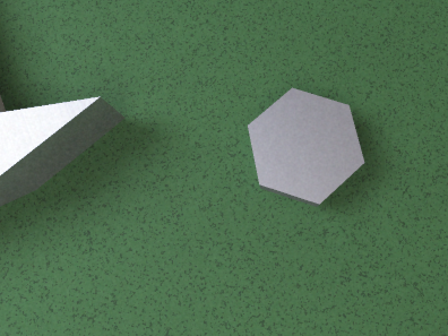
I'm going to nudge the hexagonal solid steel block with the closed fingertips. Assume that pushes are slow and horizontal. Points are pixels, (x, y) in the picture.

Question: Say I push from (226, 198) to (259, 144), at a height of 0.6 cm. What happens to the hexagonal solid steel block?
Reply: It slides, and turns clockwise by about 20° (seen from above).
